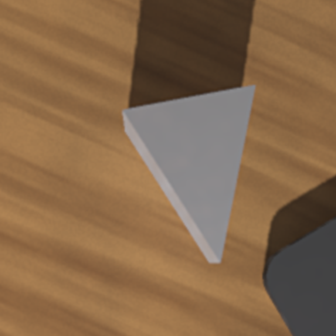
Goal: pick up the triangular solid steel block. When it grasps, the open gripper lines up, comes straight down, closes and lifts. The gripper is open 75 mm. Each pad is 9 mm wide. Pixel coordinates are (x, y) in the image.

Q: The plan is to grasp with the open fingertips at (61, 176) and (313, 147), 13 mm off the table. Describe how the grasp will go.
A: It's held firmly, and lifts cleanly.
